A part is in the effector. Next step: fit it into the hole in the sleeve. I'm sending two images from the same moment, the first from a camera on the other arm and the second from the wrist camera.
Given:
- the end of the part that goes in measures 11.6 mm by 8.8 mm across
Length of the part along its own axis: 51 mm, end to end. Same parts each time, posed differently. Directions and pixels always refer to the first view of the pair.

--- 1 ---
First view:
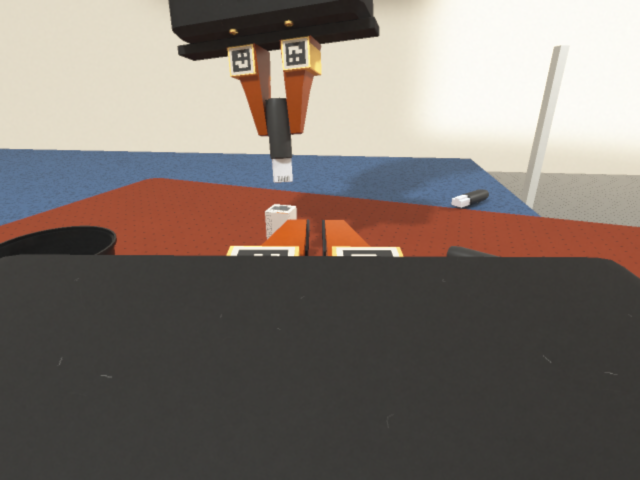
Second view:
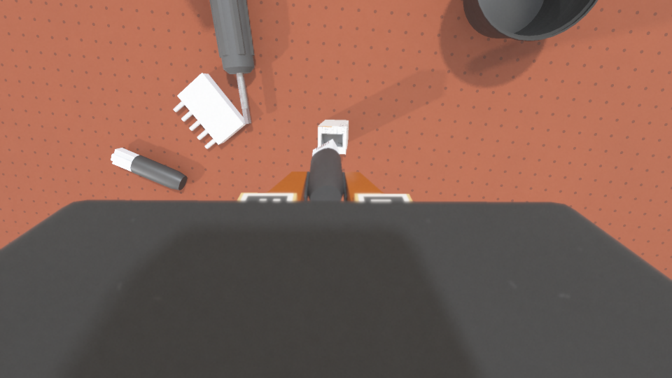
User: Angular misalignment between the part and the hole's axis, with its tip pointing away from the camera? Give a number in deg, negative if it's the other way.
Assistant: -11

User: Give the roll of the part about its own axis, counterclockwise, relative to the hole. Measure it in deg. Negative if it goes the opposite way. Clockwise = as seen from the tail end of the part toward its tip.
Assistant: +31

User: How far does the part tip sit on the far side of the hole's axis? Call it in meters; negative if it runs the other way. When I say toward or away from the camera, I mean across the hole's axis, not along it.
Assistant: +0.0014

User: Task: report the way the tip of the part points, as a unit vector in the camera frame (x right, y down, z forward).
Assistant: [0.04, 0.97, 0.22]

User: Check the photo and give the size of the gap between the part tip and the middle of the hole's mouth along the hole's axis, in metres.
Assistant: 0.0178 m

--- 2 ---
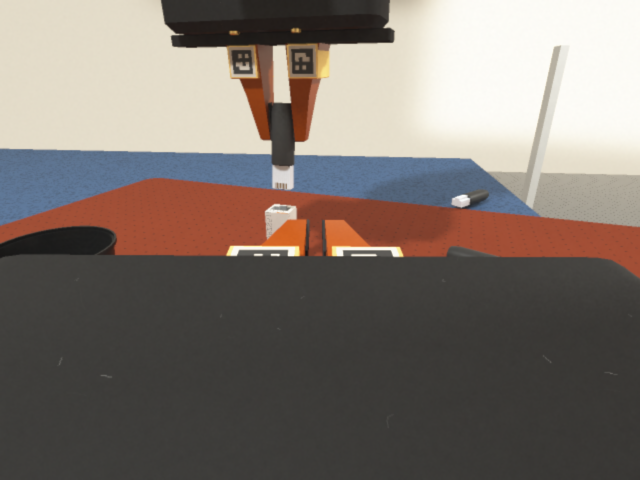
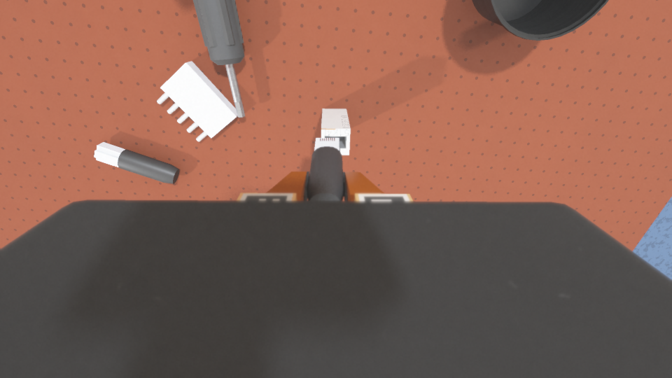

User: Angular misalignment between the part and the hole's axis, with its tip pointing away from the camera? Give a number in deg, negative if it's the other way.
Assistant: -4

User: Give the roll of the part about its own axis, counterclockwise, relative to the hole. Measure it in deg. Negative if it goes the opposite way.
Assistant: +2

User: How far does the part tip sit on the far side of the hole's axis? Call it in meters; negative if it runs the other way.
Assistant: -0.0063

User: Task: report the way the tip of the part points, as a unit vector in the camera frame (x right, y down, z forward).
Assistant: [-0.04, 0.94, 0.33]

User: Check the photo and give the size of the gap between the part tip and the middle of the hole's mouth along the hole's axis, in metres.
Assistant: 0.0156 m

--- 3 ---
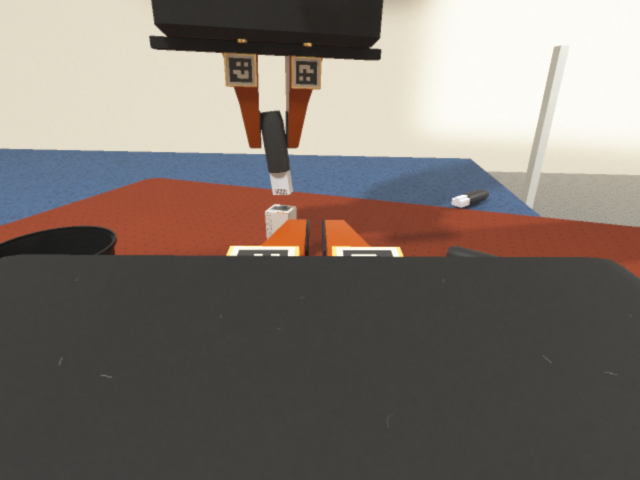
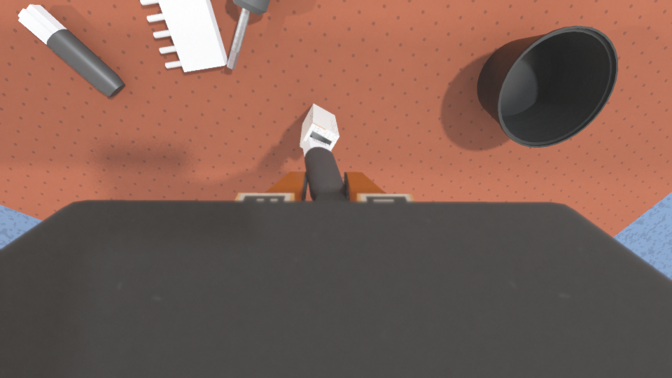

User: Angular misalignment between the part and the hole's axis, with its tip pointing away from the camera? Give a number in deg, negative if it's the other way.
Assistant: -2

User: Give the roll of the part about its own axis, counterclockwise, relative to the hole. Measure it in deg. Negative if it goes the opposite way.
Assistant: +3

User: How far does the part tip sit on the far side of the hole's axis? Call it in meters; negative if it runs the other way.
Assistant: -0.0014

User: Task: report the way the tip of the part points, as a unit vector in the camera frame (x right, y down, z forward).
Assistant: [0.11, 0.92, 0.37]

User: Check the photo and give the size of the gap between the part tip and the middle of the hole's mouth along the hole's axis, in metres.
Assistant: 0.0107 m
